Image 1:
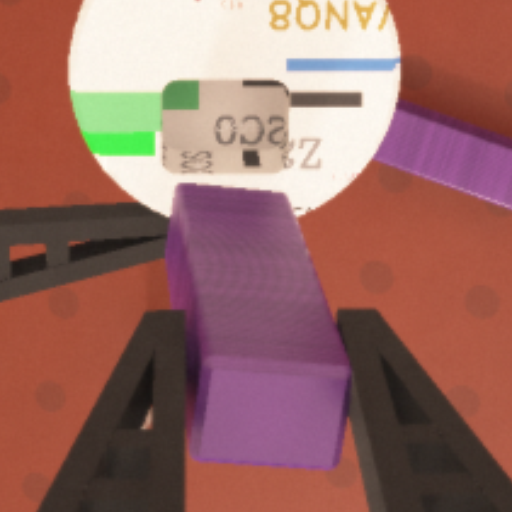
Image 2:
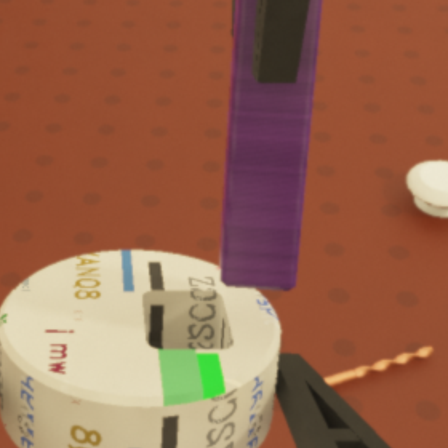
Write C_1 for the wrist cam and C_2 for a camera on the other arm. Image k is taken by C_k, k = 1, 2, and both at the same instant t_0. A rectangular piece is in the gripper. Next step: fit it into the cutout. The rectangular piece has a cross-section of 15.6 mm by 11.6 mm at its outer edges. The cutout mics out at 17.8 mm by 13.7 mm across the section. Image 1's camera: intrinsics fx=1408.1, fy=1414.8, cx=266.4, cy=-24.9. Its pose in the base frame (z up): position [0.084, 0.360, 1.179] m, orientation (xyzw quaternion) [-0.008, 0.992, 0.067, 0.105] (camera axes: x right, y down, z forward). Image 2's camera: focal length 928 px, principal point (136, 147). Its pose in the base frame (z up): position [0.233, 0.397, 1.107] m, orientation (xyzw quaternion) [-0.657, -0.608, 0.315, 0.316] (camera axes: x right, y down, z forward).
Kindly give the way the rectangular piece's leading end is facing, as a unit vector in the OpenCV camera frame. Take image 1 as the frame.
[-0.12, -0.21, 0.97]
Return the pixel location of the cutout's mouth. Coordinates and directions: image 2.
(186, 318)
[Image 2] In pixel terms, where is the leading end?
(255, 269)
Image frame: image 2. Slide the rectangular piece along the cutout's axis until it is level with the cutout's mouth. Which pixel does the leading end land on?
(251, 318)
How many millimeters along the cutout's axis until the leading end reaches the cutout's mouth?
9.0 mm
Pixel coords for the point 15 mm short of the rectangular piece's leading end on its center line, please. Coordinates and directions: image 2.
(262, 181)
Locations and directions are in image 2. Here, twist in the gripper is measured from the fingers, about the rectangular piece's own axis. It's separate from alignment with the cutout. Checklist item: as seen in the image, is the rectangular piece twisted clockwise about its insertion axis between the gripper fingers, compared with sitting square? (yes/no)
Yes
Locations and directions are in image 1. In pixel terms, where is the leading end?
(226, 225)
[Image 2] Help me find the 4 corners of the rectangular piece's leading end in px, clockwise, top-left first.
(225, 250), (283, 254), (289, 291), (225, 286)
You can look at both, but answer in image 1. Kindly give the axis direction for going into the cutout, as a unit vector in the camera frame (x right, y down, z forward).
[-0.06, -0.21, 0.98]
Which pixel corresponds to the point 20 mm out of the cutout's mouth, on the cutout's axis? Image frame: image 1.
(229, 178)
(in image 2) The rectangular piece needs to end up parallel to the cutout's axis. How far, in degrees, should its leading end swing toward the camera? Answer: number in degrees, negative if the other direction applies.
-4
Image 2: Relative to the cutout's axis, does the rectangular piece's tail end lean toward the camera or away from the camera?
away
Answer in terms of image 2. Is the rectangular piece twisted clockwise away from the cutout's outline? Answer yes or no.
Yes
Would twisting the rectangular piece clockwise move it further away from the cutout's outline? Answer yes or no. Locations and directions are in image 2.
Yes
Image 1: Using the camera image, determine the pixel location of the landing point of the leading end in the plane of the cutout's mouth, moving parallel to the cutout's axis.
(224, 200)
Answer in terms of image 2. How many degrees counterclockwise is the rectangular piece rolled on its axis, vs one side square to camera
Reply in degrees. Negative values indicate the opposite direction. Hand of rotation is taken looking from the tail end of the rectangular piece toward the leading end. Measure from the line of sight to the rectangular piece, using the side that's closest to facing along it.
4
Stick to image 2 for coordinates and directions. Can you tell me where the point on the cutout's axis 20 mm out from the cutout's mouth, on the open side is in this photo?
(192, 206)
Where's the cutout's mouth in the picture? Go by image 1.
(225, 127)
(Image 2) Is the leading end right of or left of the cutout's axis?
right
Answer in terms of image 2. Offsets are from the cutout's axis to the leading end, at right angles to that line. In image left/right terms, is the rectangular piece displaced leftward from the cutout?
No
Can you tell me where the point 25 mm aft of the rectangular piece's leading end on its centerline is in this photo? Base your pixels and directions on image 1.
(246, 307)
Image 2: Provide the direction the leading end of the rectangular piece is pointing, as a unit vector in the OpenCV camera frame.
[-0.03, 0.95, 0.30]
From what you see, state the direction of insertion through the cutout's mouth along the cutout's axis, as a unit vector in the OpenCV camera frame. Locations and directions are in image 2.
[-0.03, 0.93, 0.36]
